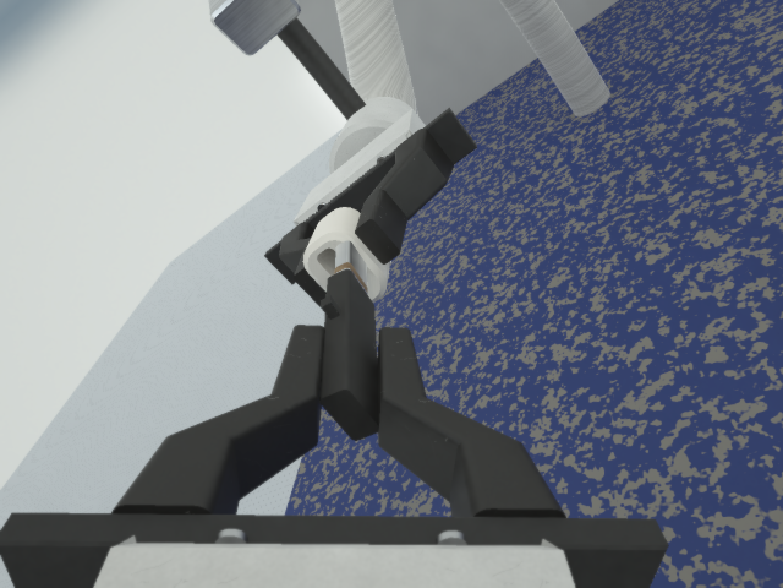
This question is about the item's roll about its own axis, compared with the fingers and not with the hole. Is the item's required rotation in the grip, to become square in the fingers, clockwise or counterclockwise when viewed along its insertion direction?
Clockwise
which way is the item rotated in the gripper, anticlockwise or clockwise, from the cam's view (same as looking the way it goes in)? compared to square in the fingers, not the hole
anticlockwise
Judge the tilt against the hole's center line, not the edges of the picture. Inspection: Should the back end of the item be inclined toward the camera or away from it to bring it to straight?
The back end should be inclined 4.5° toward the camera.
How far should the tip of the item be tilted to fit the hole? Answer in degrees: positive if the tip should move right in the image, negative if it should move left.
+8.6°
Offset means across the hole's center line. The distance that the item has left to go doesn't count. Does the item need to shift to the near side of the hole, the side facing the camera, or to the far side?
far
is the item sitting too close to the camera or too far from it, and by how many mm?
too close to the camera, 7 mm
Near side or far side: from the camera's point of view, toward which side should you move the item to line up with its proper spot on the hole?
Far side
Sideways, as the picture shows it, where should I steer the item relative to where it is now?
Further left
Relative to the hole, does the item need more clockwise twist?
No.
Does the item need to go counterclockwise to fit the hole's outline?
Yes
